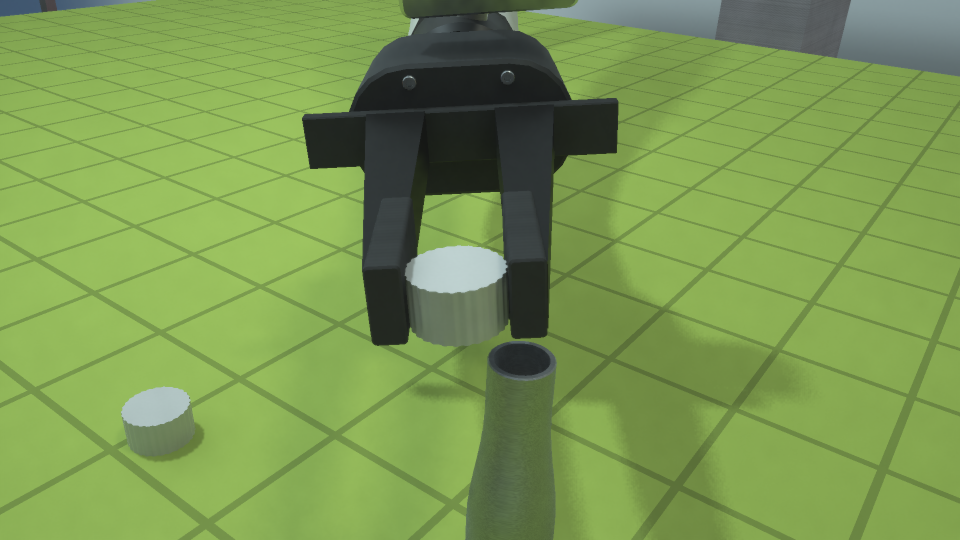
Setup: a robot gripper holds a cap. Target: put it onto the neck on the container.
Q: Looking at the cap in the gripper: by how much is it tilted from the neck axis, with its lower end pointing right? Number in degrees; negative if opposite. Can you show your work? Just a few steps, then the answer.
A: Lower end at x=459, y=319
10 mm back along its center line: x=456, y=280
If it were straight, that would be at x=460, y=280
The difference has a component of 3.8 px left
At about 4.5 px/mm, that's 3.8 / 4.5 = 0.8 mm
Its top leans asin(0.8 / 10) = 5° that way, so its lower end points right
So: 5
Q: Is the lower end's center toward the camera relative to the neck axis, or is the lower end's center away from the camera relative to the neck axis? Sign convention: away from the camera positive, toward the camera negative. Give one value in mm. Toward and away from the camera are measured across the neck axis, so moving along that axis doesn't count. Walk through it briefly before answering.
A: Lower end at x=459, y=319, neck at x=522, y=359
Gap along the axis ≈ 9.8 mm
Pushed straight on, it lands at x=458, y=355
Its miss has a component of 0.7 px away from the camera
Scale that way ≈ 2.41 px/mm
Offset = 0.7 / 2.41 = 0.3 mm
So: 0.3
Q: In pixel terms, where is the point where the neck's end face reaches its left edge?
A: x=487, y=357
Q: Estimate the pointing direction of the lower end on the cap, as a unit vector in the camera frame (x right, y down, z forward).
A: [0.05, 0.89, 0.46]
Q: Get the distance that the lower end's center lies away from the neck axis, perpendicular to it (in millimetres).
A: 14.9 mm
